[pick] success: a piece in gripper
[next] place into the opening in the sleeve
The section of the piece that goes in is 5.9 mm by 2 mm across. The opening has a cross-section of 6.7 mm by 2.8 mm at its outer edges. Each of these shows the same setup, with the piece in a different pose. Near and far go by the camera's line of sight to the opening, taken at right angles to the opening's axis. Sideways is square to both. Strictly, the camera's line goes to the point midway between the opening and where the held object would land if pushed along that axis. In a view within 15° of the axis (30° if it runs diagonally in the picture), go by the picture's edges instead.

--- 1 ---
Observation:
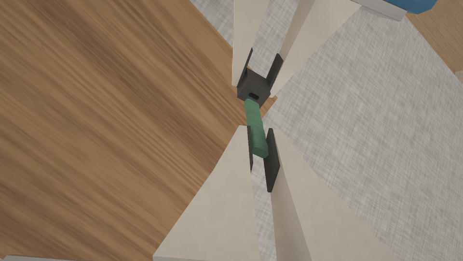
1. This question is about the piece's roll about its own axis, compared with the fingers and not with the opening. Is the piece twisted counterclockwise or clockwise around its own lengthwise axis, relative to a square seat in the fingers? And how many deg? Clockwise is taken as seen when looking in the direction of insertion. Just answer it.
clockwise, 24.7°

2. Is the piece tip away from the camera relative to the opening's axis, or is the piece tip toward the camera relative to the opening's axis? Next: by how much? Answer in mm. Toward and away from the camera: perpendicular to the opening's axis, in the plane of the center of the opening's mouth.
toward, 1 mm

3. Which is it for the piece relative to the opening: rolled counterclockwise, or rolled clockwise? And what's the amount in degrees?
clockwise, 1.2°

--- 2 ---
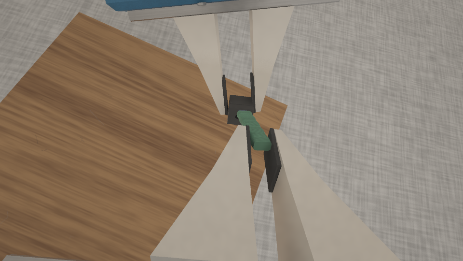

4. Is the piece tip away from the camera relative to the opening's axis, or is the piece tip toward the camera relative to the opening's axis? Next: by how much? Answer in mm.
toward, 9 mm

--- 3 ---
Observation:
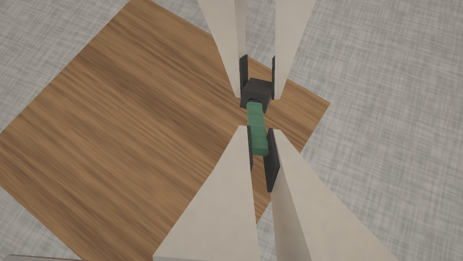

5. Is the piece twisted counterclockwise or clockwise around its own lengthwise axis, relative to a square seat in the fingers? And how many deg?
0.0°

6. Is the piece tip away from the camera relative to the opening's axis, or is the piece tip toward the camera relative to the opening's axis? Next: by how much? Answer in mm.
0 mm

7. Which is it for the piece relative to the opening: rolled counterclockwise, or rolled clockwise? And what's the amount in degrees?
0.0°

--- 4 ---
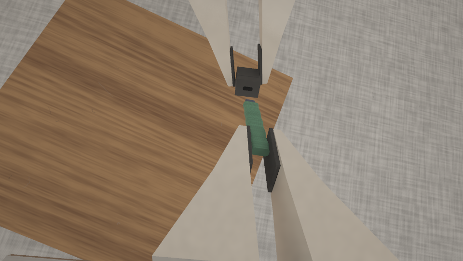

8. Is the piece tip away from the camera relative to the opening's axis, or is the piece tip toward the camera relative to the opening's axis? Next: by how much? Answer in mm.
toward, 3 mm

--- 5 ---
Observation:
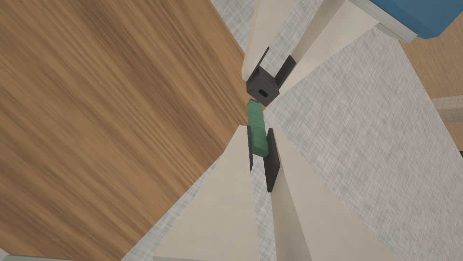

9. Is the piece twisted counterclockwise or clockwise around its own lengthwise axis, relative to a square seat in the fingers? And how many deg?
clockwise, 16.9°

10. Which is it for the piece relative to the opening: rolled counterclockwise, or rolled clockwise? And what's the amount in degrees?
counterclockwise, 15.5°

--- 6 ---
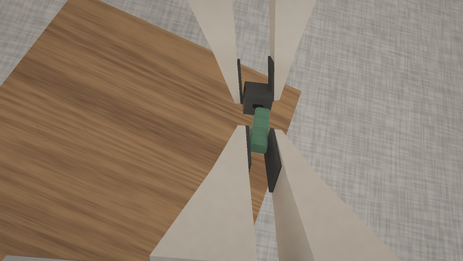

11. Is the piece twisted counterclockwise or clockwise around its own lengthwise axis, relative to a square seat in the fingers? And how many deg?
counterclockwise, 1.1°

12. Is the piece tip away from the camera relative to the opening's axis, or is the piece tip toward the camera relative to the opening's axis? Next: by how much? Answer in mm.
away, 2 mm

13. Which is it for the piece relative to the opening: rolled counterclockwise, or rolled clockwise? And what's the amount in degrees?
counterclockwise, 1.0°

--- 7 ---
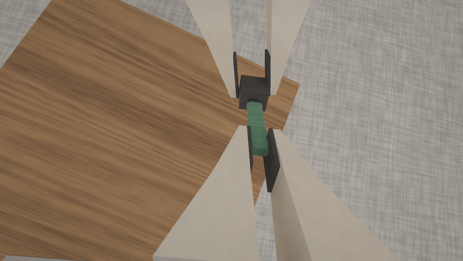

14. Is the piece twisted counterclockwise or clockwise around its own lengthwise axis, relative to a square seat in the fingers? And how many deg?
0.0°

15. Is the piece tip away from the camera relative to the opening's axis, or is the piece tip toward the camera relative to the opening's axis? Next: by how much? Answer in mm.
0 mm

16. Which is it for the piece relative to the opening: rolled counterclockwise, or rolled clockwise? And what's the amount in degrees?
0.0°

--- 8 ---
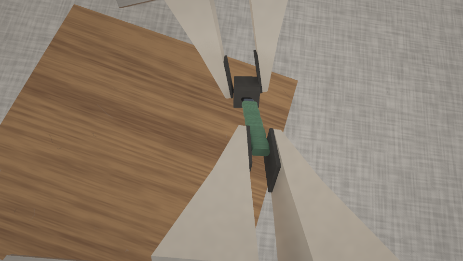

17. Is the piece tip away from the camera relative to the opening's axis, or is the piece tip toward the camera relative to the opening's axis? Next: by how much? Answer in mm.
toward, 4 mm
